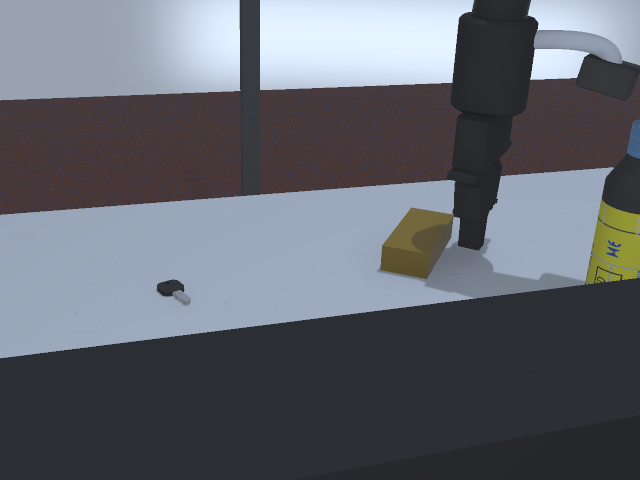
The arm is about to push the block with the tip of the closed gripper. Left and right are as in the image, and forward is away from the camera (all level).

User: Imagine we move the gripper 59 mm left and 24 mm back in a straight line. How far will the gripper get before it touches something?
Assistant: About 19 mm
